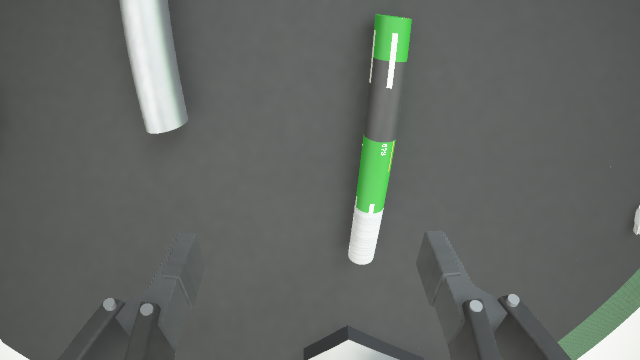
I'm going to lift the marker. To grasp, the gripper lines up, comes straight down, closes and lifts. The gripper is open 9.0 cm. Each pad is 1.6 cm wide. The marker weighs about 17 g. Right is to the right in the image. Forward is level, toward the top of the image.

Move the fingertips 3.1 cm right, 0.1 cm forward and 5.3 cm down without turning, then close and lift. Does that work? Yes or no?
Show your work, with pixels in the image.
Open fingertips: (283, 178) and (445, 178)
Their height above the table: 0.6 cm
Way in: clear.
The fingers overlap it by 1.0 cm from their tips.
Width at the pads: 1.6 cm
Once gripped, the pads press on it head-on.
Weight: about 17 g
Center of mass: (376, 157), 1.4 cm horizontally from the middle of where it's gripped
The pads can hold that.
Answer: Yes

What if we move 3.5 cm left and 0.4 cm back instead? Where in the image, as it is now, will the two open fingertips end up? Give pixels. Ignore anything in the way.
(133, 252) and (335, 259)

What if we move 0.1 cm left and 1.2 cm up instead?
(191, 271) and (425, 269)

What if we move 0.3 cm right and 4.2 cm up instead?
(182, 339) and (458, 333)

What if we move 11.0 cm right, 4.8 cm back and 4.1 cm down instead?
(418, 255) and (532, 244)

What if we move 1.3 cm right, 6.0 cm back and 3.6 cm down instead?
(259, 278) and (405, 275)

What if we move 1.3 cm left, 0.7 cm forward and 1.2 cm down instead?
(177, 218) and (386, 219)

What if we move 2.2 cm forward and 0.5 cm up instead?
(185, 215) and (434, 213)
